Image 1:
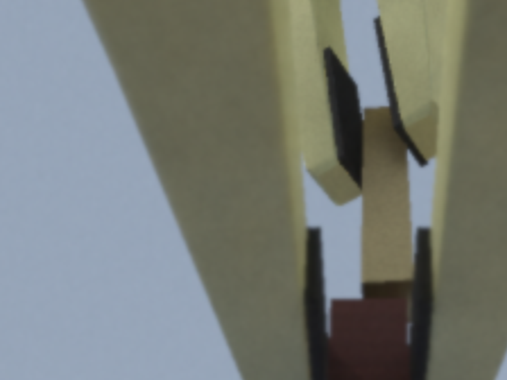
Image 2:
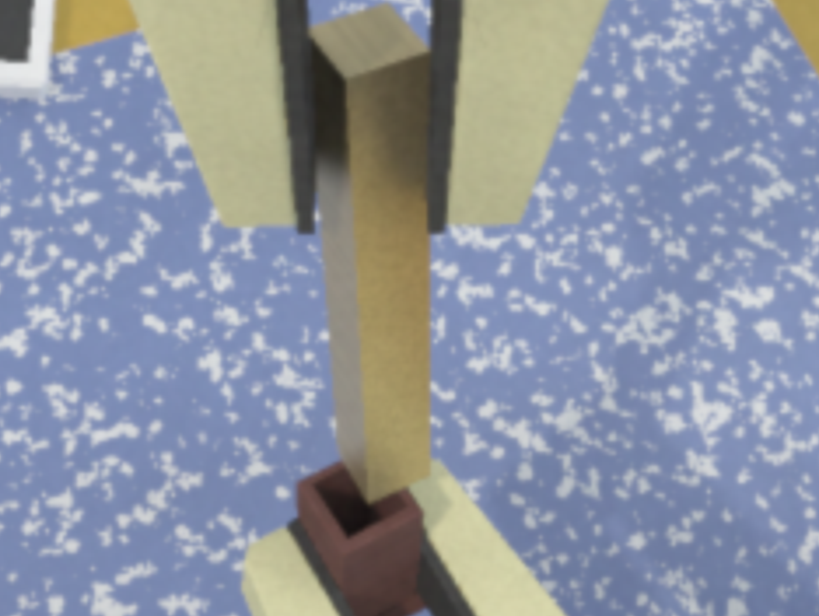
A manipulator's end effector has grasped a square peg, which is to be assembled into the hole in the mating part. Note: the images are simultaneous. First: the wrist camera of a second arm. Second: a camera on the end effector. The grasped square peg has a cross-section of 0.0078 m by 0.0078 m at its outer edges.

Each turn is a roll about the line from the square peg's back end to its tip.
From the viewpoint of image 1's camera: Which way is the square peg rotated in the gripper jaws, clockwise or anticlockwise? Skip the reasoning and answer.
Clockwise

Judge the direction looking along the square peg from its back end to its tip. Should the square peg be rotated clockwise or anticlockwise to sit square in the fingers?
Clockwise

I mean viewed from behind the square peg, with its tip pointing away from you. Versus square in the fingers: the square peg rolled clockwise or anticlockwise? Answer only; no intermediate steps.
Anticlockwise
